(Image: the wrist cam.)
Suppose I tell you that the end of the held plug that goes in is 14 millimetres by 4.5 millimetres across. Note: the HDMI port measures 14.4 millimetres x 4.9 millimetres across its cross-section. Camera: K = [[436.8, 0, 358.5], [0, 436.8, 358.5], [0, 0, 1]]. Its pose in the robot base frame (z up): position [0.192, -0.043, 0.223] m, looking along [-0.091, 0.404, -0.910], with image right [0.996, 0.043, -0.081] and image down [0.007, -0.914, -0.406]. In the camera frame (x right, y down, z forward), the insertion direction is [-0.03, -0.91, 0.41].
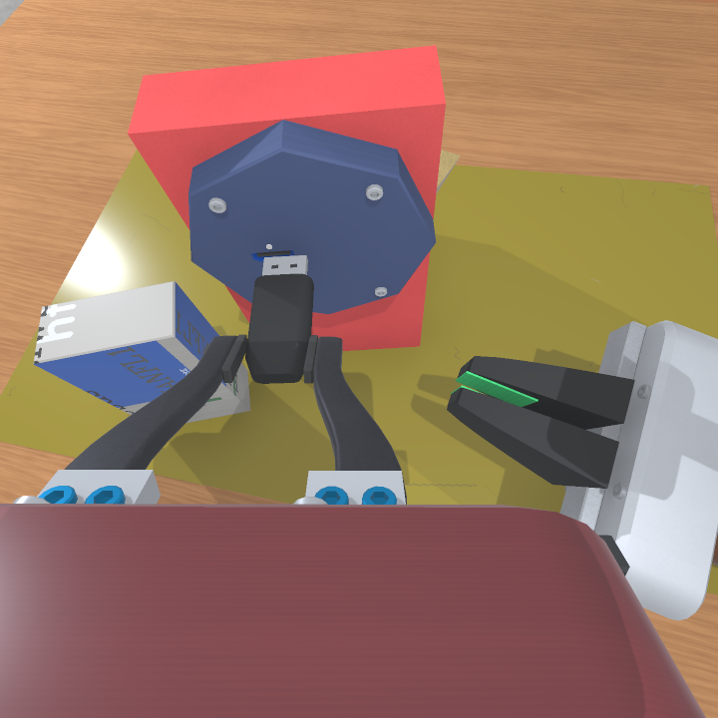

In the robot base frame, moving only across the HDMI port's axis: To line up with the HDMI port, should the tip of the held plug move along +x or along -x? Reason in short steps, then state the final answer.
Move right ≈ -4.5 mm, along [0.96, 0.07, -0.27]
Move farther from the camera ≈ 2.8 mm, along [-0.27, -0.02, -0.96]
x: -4.5 × 0.96 + 2.8 × -0.27 = -5.1 mm
Answer: -x

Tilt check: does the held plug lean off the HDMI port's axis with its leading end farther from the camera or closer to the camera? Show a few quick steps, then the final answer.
If it were straight, the held plug would be seen about 53° from end-on
It's seen about 52° from end-on
Its tail end leans 53 - 52 = 1° closer to the camera, so its leading end points farther from the camera
Answer: Farther

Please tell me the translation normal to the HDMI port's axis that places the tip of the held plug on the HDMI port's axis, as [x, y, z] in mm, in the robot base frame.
[-5.0, -0.4, -1.5]

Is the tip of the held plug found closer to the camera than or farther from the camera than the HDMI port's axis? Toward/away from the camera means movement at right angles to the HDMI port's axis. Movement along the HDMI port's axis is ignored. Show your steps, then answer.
Leading end at (286, 260), HDMI port at (273, 256)
Gap along the axis ≈ 3.1 mm
Pushed straight in, it lands at (287, 252)
Its miss has a component of 5.2 px closer to the camera
Scale that way ≈ 1.85 px/mm
Offset = 5.2 / 1.85 = 2.8 mm
Answer: Closer

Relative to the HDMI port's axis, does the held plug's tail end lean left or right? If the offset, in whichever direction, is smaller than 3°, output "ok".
ok

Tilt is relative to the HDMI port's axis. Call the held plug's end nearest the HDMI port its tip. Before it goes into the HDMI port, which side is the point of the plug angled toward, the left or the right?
It's angled toward the right.

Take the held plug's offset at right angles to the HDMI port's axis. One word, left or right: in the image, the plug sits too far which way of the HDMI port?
right

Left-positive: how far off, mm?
-4.5 mm

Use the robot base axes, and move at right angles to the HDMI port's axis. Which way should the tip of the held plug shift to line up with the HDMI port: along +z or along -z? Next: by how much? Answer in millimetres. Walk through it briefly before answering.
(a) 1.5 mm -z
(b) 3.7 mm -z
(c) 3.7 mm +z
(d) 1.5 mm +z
Move right ≈ -4.5 mm, along [0.96, 0.07, -0.27]
Move farther from the camera ≈ 2.8 mm, along [-0.27, -0.02, -0.96]
z: -4.5 × -0.27 + 2.8 × -0.96 = -1.5 mm
Answer: a
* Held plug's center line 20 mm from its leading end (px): (282, 311)
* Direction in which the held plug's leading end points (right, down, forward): [0.00, -0.90, 0.44]
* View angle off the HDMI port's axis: 53°
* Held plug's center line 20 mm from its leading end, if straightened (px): (284, 312)
